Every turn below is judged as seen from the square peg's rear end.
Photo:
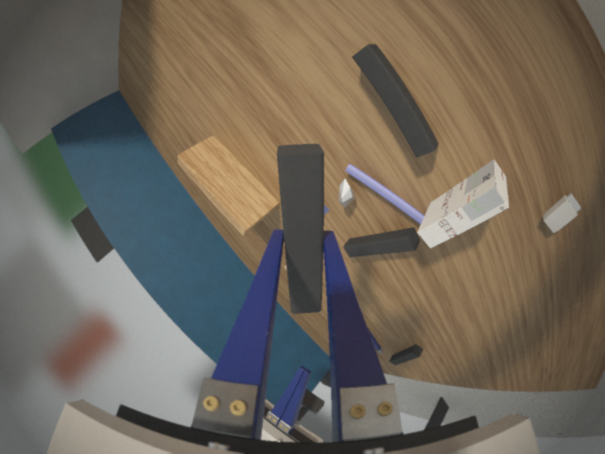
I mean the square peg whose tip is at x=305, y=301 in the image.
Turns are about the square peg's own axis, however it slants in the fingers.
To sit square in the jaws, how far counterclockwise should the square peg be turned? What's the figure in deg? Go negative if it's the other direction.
-5
